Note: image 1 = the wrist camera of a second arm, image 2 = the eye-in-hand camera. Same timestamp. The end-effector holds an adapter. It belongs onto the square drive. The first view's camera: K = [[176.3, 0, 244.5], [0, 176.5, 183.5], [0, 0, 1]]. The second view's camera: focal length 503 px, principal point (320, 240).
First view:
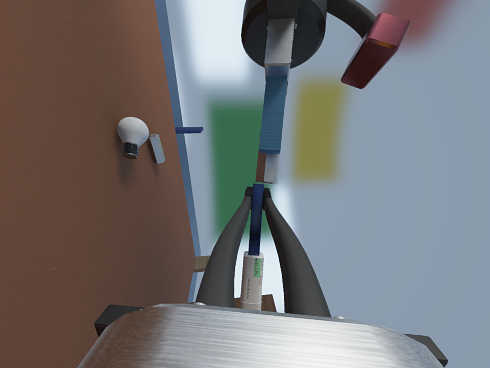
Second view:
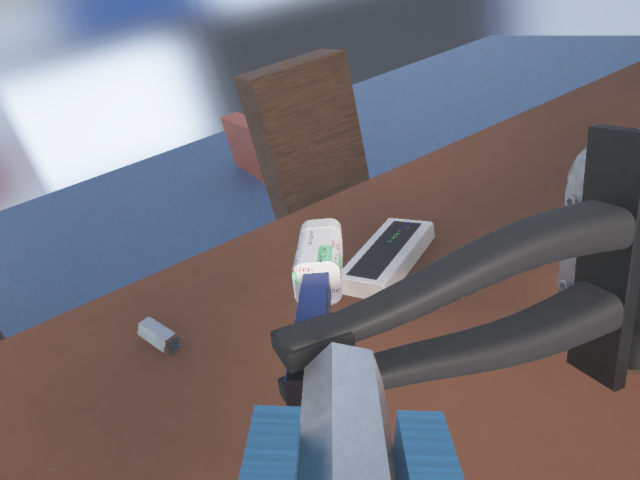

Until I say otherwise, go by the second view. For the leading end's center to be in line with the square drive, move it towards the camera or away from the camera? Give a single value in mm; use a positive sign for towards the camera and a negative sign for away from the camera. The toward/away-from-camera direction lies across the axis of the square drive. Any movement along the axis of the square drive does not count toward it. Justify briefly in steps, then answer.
The second view: leading end at (344, 374), square drive at (305, 396)
The first view: leading end at (266, 182), square drive at (258, 184)
Let g be the gap along the axis, d the offset away from the second view's camera, and s the offset to the right in the second view
s ≈ 9.0 mm
In the second view it looks -5.7 mm out along the axis: 0.63 g + 0.77 d - 0.04 s = -5.7
In the first view it looks 1.7 mm out along the axis: 0.99 g - 0.01 d + 0.11 s = 1.7
Solving: g = 0.6 mm, d = -7.5 mm
Answer: -7.5
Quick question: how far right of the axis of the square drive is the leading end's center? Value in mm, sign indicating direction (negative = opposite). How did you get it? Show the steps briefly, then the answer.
Leading end at (344, 374), square drive at (305, 396)
Gap along the axis ≈ 0.7 mm
Pushed straight on, it lands at (344, 373)
Its miss has a component of 37.4 px right
Scale that way ≈ 4.16 px/mm
Offset = 37.4 / 4.16 = 9.0 mm
Answer: 9.0
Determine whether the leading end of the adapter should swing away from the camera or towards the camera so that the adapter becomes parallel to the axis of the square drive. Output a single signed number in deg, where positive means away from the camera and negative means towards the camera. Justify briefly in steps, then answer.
If it were straight, the adapter would be seen about 37° from end-on
It's seen about 35° from end-on
Its back end leans 37 - 35 = 2° towards the camera, so its leading end points away from the camera
Answer: -2
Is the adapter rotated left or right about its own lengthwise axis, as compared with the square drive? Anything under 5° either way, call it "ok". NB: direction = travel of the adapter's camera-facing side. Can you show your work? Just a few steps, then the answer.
Across its leading end, its midline runs from (306, 367) to (380, 382)
Matched to the square drive, that would run from (306, 377) to (381, 372)
So it's rolled about 18° right
Answer: Right
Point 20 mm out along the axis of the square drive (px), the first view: (260, 162)
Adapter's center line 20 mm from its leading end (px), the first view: (268, 159)
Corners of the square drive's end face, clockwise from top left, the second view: (283, 381), (322, 378), (326, 410), (288, 412)
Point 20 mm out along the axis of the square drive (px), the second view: (298, 460)
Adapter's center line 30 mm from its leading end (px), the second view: (348, 474)
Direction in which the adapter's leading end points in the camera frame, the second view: [0.02, -0.34, 0.94]
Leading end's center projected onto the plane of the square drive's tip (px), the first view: (266, 183)
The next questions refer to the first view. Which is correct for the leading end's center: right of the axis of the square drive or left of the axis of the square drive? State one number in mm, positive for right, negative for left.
6.6
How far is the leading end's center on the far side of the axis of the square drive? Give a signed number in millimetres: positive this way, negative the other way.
-9.5
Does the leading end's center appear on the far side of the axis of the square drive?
No
